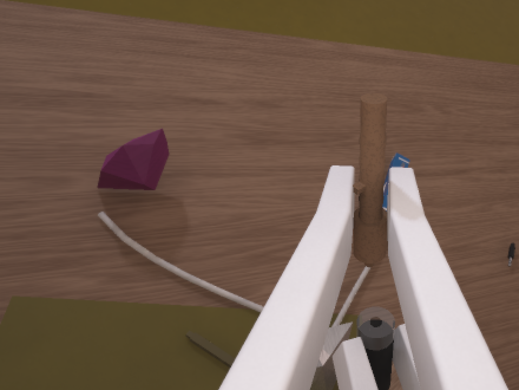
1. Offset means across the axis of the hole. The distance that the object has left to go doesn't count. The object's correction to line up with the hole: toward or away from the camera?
Toward
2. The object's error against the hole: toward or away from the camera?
Away
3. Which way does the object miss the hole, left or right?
left
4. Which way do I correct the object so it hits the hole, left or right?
right
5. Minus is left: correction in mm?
3 mm
